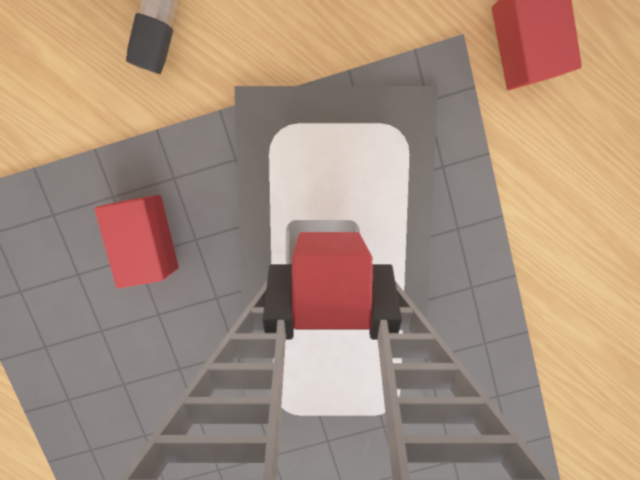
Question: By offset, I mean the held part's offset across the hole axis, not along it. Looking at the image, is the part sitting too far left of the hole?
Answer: No
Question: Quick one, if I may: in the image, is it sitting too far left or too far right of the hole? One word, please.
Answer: right
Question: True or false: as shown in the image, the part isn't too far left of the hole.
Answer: True
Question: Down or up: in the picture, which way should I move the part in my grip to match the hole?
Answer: down
